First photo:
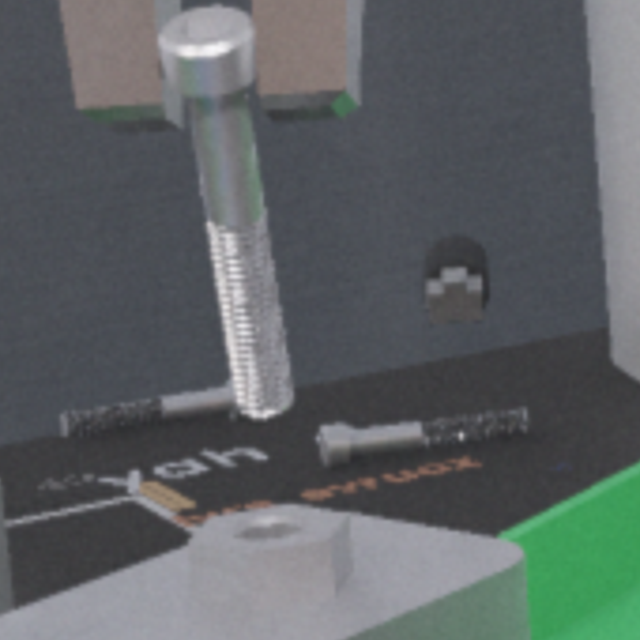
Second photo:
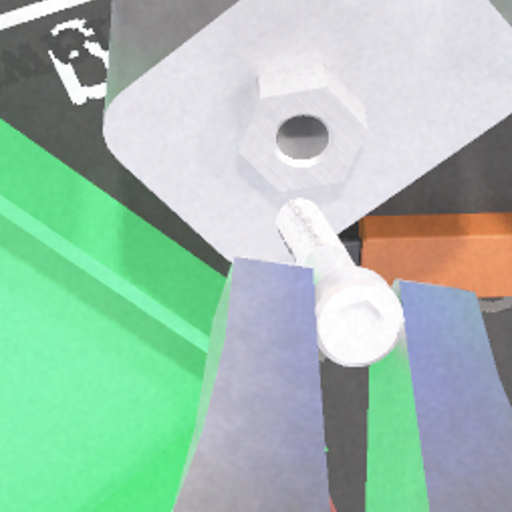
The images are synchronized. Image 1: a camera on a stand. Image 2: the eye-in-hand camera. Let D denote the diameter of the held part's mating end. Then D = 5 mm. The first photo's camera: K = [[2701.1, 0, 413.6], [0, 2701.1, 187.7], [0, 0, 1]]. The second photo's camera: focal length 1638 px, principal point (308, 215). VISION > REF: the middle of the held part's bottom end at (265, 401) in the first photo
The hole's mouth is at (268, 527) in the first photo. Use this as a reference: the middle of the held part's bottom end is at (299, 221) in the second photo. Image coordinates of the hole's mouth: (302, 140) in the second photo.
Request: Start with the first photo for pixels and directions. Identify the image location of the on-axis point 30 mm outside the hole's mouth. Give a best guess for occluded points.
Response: (236, 179)

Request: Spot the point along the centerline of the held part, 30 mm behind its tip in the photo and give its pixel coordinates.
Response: (216, 96)

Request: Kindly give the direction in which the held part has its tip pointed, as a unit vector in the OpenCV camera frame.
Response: [0.10, 0.85, 0.51]

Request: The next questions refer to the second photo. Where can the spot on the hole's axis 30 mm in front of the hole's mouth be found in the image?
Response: (322, 313)

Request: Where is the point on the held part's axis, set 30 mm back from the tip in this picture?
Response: (346, 303)

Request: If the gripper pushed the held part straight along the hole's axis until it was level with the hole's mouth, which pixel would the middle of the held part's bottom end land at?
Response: (294, 168)

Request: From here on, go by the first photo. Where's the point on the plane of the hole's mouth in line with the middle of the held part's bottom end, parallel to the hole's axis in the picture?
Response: (275, 515)

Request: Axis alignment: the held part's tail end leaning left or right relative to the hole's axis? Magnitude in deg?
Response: left, 3°

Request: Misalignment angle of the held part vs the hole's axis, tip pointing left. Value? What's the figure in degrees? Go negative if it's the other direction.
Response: -3

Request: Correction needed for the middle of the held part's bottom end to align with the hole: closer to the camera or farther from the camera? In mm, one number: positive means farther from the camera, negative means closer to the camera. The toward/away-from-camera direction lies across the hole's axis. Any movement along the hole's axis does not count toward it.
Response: -4

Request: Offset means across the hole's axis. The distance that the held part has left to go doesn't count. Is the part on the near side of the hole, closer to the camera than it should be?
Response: No

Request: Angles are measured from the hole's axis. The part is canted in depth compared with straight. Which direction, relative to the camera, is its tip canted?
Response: Away from the camera

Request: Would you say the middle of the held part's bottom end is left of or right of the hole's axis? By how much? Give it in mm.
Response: right, 1 mm

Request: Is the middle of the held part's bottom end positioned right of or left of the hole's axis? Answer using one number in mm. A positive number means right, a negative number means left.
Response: 1

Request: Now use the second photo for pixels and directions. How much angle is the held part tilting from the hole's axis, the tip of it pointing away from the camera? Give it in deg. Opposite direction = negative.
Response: 21
